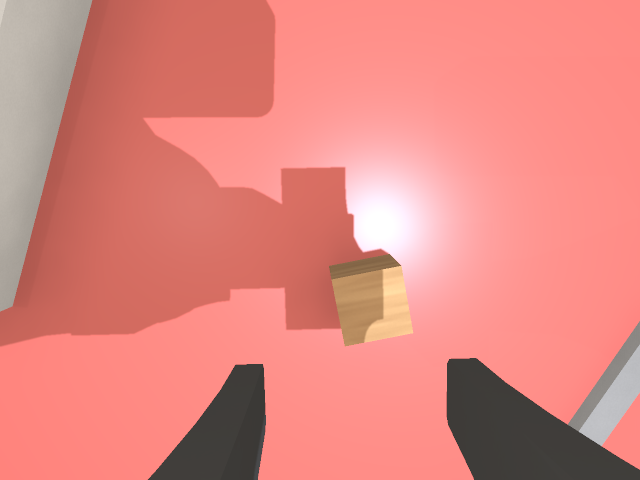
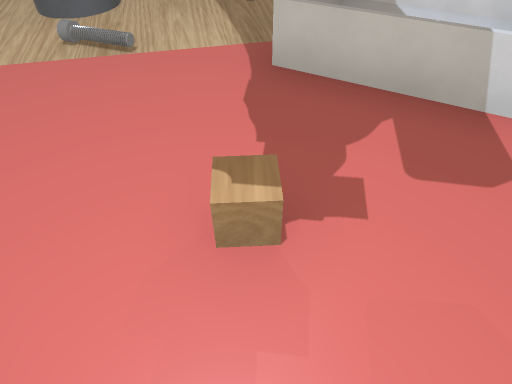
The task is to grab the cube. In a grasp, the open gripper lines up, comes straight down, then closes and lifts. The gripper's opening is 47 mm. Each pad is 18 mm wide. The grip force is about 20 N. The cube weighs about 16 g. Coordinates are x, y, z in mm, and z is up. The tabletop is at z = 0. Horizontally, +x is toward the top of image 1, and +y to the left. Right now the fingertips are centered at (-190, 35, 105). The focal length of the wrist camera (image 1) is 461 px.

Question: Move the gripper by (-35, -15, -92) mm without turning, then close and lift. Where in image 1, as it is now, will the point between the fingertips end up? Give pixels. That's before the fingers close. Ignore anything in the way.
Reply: (368, 370)

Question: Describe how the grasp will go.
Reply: The fingers miss it, and close on air.
